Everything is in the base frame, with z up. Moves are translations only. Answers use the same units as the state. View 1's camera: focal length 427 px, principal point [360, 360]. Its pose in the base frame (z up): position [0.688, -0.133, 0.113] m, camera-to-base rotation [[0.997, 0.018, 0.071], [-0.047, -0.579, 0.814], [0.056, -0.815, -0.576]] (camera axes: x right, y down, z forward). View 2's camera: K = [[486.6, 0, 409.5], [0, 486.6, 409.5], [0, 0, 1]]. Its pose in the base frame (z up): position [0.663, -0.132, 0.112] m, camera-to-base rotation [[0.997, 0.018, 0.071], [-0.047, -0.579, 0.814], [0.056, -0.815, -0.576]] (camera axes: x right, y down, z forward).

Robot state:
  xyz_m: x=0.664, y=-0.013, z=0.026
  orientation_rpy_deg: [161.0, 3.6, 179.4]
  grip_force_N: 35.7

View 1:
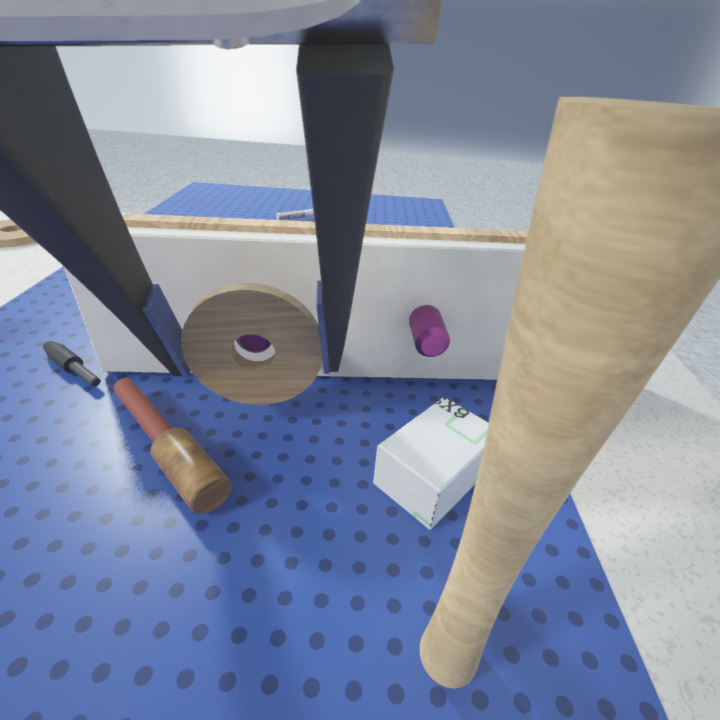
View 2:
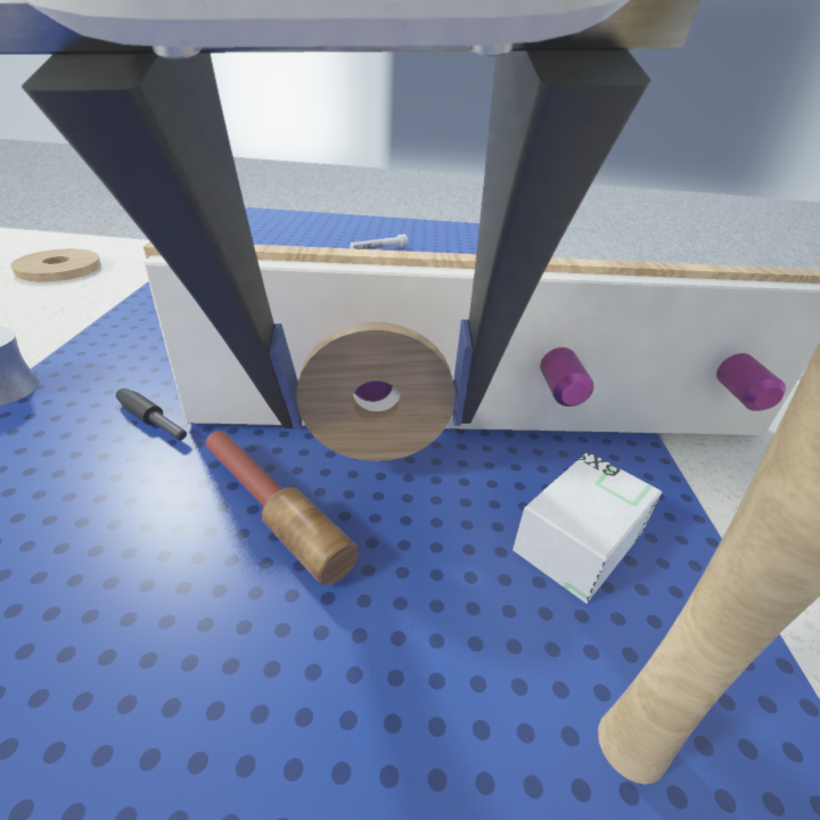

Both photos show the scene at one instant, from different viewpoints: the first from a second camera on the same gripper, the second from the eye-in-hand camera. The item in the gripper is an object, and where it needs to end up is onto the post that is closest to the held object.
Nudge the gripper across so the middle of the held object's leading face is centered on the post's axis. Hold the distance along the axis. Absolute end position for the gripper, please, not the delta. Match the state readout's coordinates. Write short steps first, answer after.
Now at x=0.664, y=-0.013, z=0.026
Move by x=-0.001, y=0.000, z=-0.001
x: 0.664 - 0.001 = 0.663
y: -0.013 + 0.000 = -0.013
z: 0.026 - 0.001 = 0.025
=> x=0.663, y=-0.013, z=0.025
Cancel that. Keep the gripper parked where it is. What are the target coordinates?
x=0.664, y=-0.013, z=0.026
